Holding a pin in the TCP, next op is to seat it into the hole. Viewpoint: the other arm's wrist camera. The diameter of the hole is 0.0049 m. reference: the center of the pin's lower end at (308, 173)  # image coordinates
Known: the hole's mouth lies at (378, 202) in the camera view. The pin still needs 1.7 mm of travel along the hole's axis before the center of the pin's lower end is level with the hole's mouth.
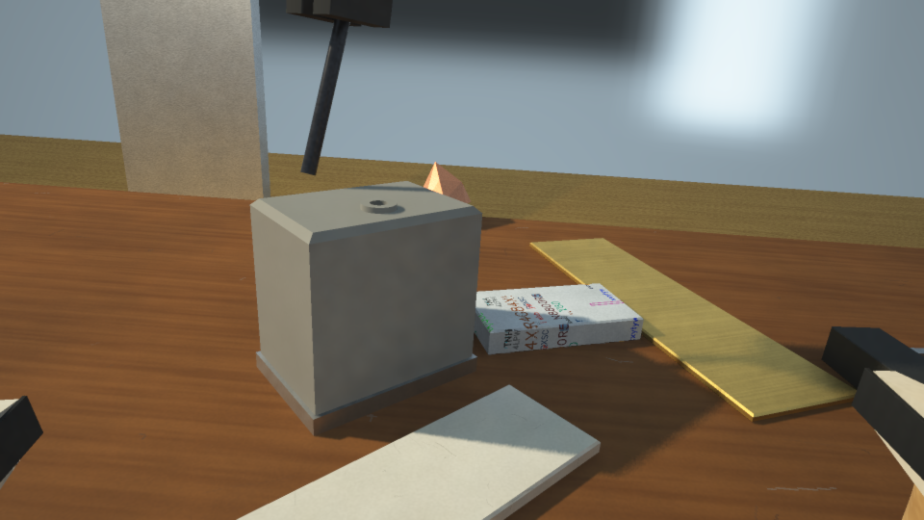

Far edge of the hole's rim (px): (378, 200)
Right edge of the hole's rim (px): (387, 202)
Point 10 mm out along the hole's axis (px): (379, 165)
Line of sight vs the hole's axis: 74 deg
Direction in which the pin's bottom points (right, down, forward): [-0.24, 0.97, 0.06]
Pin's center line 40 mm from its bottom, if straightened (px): (302, 31)
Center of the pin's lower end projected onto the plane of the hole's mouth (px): (308, 179)

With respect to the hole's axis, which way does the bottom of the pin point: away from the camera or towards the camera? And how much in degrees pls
Towards, 14 deg

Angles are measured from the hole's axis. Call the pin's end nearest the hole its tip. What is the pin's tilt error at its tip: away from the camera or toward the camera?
The tip is off by 14° toward the camera.

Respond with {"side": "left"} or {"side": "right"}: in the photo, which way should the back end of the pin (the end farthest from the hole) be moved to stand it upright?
{"side": "left"}

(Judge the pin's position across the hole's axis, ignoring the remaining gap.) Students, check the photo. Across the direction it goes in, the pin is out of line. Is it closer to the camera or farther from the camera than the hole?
Farther

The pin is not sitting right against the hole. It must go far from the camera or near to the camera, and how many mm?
Near to the camera, by 25.9 mm.
